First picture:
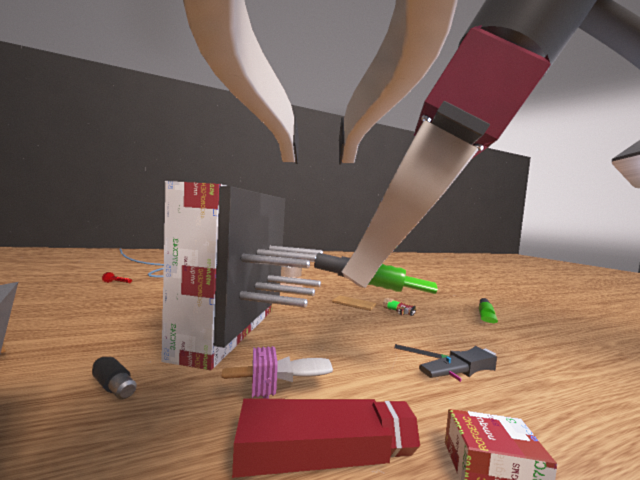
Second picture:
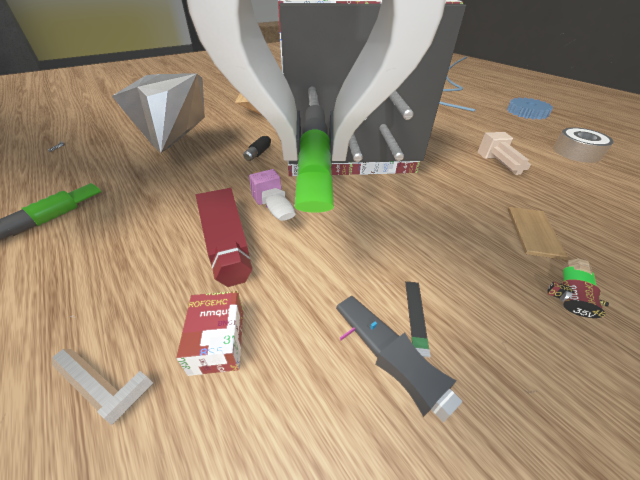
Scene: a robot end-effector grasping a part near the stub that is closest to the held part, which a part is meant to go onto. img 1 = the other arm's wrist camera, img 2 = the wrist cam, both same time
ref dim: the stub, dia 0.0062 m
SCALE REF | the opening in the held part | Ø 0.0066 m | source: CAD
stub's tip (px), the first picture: (309, 264)
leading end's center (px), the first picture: (316, 260)
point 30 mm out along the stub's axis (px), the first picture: (352, 268)
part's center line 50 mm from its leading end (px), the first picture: (389, 277)
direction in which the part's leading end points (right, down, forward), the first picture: [-0.95, -0.21, 0.22]
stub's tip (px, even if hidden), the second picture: (316, 117)
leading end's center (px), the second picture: (315, 114)
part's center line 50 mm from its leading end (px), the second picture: (314, 165)
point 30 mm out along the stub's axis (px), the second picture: (320, 138)
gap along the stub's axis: 5.1 mm
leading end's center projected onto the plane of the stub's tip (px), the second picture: (314, 110)
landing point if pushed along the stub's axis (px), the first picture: (309, 259)
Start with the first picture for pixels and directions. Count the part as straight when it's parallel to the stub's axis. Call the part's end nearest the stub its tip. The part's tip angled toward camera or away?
away
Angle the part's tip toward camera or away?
toward
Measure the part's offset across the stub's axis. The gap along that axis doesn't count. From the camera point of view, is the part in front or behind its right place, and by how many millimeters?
In front, 1.8 mm
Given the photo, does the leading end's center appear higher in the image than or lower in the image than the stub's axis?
higher
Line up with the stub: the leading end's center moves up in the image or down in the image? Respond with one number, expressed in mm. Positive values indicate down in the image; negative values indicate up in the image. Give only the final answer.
3.4
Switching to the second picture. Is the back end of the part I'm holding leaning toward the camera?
No.
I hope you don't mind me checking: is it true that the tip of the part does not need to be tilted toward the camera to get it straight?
Yes
